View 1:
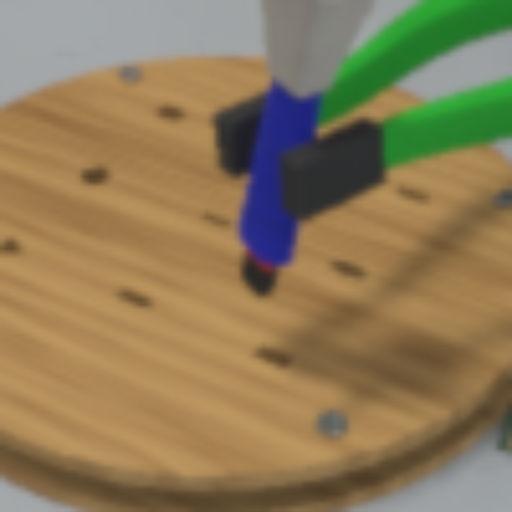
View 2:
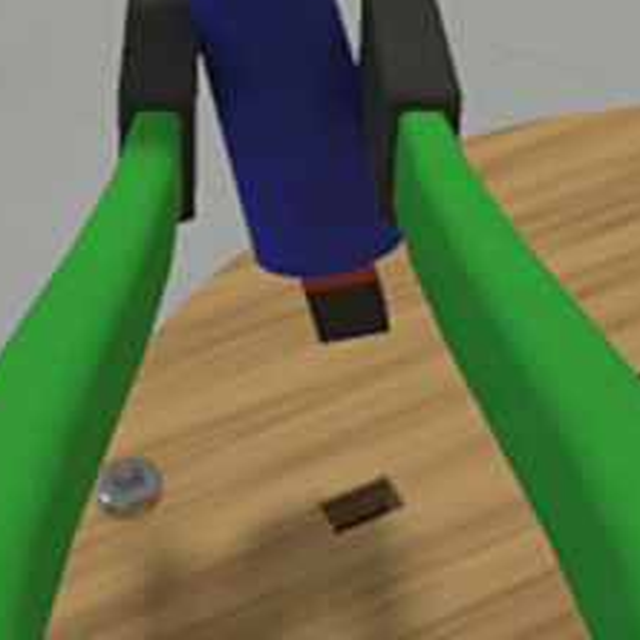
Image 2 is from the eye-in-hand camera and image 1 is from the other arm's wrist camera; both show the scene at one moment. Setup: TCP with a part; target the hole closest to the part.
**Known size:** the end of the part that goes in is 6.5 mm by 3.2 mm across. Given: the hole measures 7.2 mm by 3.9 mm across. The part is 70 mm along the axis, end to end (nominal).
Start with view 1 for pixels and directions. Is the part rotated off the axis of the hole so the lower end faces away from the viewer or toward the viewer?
away
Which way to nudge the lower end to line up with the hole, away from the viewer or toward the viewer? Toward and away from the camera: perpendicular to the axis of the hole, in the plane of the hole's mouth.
away
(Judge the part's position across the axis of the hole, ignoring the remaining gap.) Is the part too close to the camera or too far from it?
Too close
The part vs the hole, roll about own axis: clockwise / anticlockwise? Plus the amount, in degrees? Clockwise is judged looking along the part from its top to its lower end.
22° clockwise
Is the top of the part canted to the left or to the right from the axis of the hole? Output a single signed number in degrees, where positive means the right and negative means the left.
+8
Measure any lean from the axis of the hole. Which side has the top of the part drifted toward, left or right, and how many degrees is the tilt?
Right, 8°
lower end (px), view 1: (256, 285)
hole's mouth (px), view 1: (273, 355)
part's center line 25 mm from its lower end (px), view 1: (277, 184)
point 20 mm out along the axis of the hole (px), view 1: (274, 277)
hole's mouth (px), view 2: (362, 503)
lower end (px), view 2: (354, 326)
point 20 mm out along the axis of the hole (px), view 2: (351, 352)
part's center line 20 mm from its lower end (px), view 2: (308, 167)
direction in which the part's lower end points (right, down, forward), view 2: [0.24, 0.80, 0.55]
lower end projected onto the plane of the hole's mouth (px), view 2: (363, 471)
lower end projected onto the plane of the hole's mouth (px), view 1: (255, 362)
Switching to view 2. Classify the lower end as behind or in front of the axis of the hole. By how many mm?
4 mm behind
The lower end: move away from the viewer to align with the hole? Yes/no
no
